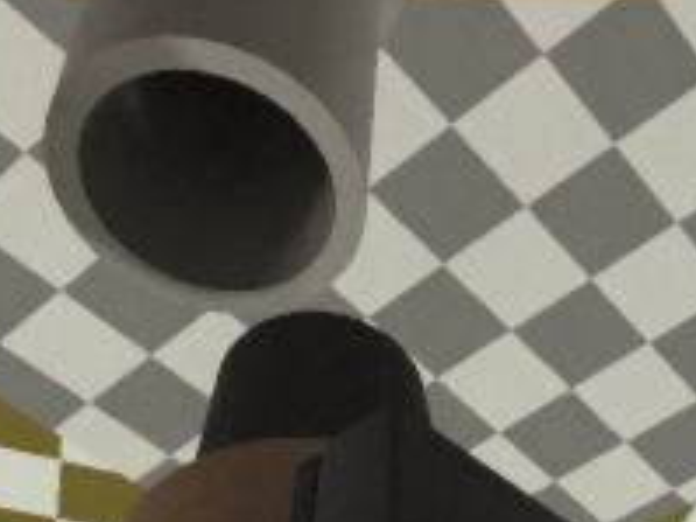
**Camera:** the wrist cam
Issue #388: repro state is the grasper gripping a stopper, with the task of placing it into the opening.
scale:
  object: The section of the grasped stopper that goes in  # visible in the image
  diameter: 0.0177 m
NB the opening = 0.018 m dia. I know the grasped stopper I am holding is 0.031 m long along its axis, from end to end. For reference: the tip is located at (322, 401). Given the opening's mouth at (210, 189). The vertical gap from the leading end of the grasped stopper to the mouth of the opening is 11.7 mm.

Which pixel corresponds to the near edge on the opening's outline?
(219, 75)
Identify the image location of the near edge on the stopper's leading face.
(338, 313)
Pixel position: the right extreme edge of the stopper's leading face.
(423, 420)
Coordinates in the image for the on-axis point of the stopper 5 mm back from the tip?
(321, 443)
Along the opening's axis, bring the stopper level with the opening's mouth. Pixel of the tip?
(332, 299)
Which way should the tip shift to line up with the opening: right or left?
Left
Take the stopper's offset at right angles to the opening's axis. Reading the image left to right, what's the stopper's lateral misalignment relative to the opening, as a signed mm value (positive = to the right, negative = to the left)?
+9.8 mm
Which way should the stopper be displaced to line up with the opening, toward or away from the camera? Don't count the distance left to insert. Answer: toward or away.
toward
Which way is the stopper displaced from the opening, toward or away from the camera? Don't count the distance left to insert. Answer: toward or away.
away
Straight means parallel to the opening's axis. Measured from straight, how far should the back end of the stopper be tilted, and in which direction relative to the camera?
8°, away from the camera
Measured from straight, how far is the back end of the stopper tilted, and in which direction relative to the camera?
8°, toward the camera
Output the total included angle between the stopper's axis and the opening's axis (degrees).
8
